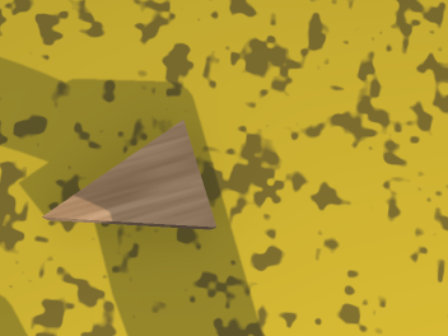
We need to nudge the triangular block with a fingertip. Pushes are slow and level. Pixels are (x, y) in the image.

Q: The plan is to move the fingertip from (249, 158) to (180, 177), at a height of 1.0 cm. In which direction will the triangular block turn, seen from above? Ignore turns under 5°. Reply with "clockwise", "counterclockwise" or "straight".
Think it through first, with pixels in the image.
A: In the image, it goes mostly left.
The center of mass is at (146, 189).
The push's line passes through the center of mass.
Pushing left, through the center of mass, slides it with almost no turn.
Answer: straight
